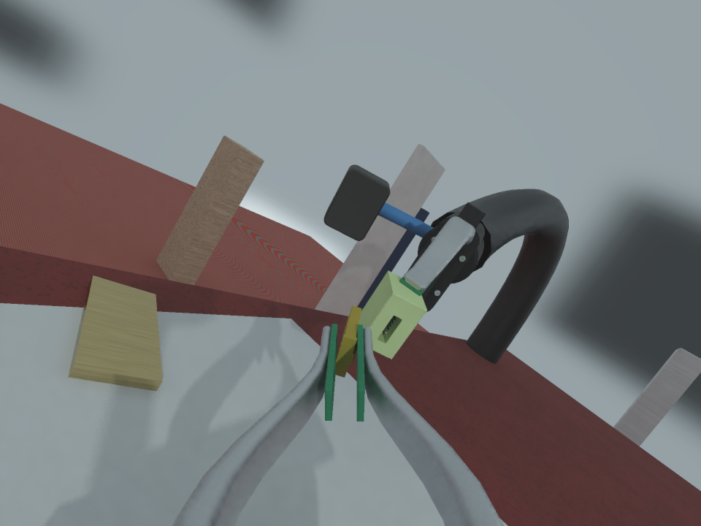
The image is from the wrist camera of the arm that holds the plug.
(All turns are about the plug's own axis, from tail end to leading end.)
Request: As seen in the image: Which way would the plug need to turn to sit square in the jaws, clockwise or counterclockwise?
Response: Counterclockwise

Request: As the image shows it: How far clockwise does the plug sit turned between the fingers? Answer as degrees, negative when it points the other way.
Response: 15
